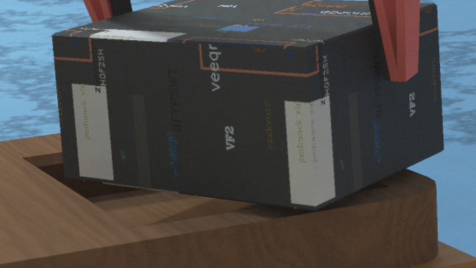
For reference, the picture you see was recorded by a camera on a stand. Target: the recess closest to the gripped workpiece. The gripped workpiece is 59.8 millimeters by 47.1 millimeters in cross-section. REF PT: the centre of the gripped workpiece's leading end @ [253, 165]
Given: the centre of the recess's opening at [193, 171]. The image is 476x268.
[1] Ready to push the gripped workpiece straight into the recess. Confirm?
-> Not yet. Turn the gripped workpiece 30° clockwise, as seen from its upper end. Move the gripped workpiece 12 mm to the left and 7 mm further from the camera. Then slide it straight in.
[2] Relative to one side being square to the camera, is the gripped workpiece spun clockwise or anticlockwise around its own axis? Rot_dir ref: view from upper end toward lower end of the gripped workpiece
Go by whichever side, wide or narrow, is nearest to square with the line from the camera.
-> Clockwise
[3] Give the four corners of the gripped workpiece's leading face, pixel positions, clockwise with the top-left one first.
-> [64, 179], [202, 128], [444, 151], [315, 212]
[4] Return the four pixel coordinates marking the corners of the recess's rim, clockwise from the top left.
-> [33, 158], [238, 128], [374, 185], [138, 224]
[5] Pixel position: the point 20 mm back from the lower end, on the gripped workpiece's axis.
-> [246, 68]
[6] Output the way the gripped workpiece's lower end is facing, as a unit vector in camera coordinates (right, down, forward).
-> [0.09, 0.98, 0.18]
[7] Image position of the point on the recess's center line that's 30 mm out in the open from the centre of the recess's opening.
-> [185, 27]
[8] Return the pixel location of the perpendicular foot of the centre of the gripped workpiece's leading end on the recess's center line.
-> [192, 160]
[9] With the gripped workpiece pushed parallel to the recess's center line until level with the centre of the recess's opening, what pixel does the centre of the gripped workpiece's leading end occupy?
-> [253, 176]
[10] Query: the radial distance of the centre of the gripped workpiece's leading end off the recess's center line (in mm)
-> 14
